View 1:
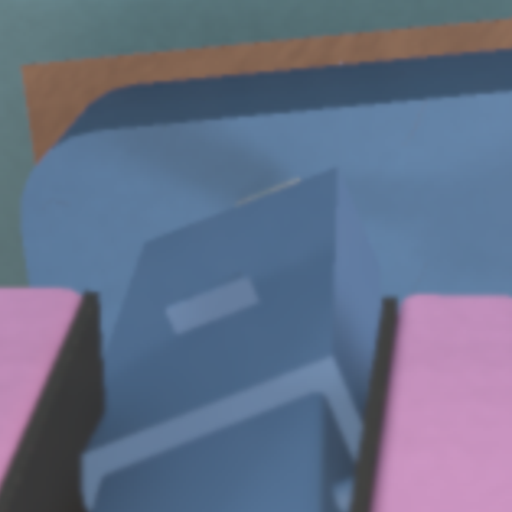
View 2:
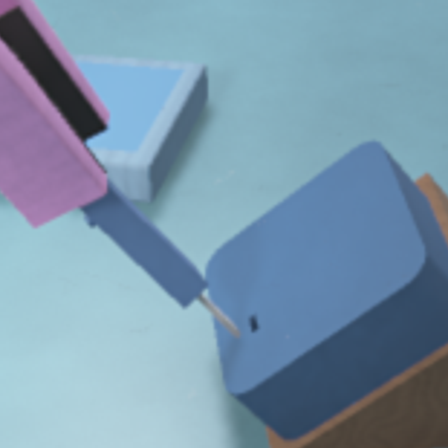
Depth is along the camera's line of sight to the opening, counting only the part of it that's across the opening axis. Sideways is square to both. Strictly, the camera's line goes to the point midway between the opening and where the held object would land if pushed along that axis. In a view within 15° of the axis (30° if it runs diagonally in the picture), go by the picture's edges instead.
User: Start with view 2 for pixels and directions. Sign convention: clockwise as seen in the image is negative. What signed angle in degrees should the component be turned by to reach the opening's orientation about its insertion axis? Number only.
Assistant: -16

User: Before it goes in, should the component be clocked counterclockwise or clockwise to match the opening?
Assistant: clockwise

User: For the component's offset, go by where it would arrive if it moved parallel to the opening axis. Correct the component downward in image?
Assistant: No

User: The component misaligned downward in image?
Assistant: Yes

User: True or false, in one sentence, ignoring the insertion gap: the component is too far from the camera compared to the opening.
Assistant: True, it is too far from the camera.

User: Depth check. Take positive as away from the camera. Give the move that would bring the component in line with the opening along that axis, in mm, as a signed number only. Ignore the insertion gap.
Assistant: -1.0

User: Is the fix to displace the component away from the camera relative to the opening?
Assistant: No

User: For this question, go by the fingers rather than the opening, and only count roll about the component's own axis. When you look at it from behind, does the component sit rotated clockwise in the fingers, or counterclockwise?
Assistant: counterclockwise

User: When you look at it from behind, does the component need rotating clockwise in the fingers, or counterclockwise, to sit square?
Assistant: clockwise

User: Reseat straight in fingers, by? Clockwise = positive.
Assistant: +22°

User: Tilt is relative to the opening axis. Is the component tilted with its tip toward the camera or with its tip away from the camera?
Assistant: It's tilted 3° with its tip toward the camera.

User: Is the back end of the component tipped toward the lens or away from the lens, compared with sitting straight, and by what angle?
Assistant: Away from the lens, 3°
